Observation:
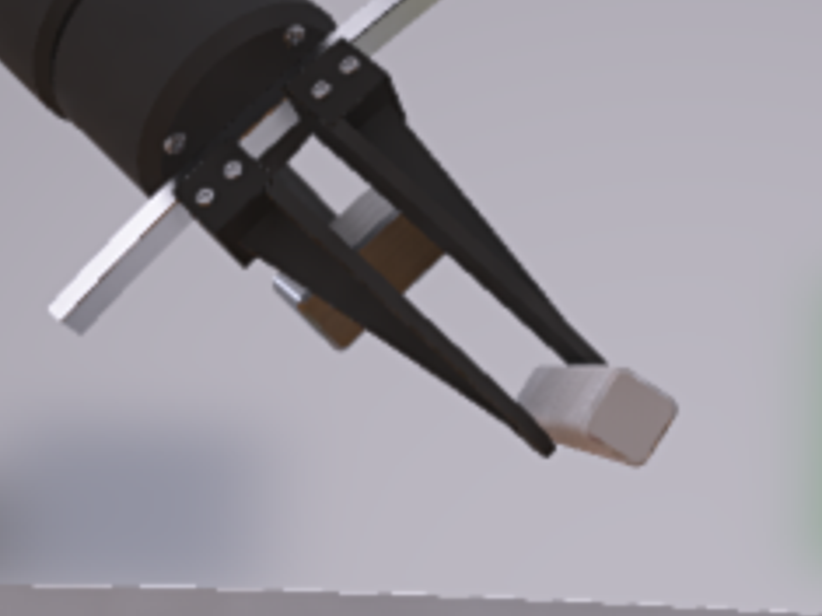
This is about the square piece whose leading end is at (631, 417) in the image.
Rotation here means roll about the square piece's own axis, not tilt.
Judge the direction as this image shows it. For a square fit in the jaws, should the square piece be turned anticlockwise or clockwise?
clockwise

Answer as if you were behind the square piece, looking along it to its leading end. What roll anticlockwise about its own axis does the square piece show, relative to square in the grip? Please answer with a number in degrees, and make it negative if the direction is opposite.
-14
